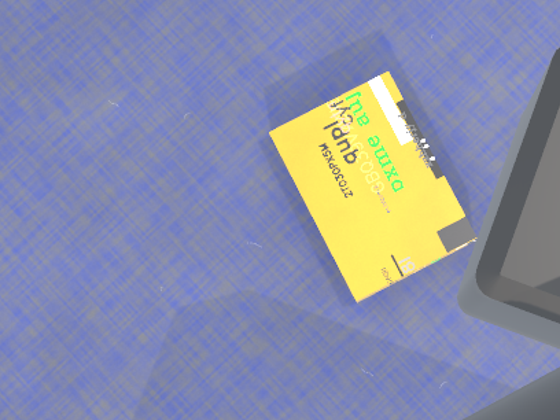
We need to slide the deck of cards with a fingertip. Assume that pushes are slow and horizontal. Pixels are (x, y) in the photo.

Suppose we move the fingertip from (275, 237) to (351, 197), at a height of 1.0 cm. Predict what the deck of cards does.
It slides along with almost no turn.
